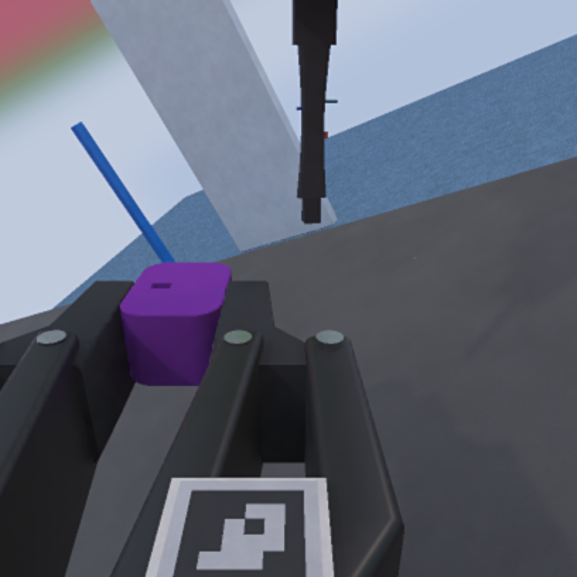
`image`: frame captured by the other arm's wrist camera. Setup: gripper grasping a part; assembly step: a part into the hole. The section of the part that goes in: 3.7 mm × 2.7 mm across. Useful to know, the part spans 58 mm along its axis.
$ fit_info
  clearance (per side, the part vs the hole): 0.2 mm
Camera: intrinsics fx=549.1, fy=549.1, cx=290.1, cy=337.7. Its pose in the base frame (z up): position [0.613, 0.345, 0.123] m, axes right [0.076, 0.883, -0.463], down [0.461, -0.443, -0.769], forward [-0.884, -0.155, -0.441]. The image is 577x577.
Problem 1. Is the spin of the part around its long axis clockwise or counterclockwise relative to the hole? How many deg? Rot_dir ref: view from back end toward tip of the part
Hard to tell from this view: somewhere between 17 degrees clockwise and 24 degrees counterclockwise. I'd look again from closer, or from another side.
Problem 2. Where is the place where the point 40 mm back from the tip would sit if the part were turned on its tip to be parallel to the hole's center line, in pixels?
x=314, y=16
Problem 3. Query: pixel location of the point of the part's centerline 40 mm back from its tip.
x=314, y=16
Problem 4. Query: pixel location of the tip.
x=311, y=222
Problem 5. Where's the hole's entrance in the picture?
x=161, y=285
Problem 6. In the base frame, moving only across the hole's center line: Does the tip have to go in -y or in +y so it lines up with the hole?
-y
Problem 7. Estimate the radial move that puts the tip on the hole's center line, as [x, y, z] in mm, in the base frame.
[9.3, -29.4, 15.4]
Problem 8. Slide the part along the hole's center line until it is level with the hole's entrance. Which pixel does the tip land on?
x=310, y=266
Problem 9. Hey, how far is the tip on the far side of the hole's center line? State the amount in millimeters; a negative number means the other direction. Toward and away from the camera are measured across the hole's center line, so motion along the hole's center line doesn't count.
+8.5
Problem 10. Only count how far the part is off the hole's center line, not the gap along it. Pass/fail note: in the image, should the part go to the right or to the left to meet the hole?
To the left
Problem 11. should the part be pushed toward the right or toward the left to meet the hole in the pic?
toward the left
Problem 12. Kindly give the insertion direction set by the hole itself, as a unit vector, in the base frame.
[0.00, -0.46, -0.89]
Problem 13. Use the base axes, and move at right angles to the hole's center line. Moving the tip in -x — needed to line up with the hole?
no
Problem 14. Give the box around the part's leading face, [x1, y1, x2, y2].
[301, 220, 320, 224]
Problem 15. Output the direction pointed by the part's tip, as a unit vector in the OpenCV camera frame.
[0.00, 0.89, 0.46]
